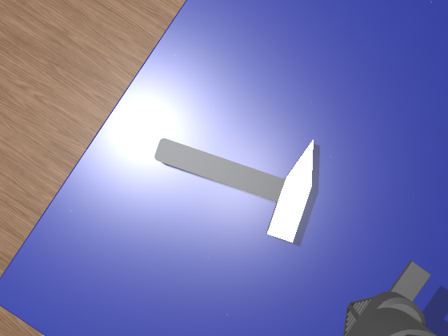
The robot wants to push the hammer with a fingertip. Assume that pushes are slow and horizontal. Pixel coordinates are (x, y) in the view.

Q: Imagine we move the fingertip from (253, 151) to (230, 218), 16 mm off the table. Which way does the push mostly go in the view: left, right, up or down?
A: down

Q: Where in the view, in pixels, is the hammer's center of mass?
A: (286, 196)

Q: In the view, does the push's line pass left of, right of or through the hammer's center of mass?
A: Left of it

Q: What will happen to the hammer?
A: It slides, and turns counterclockwise by about 50° (seen from above).
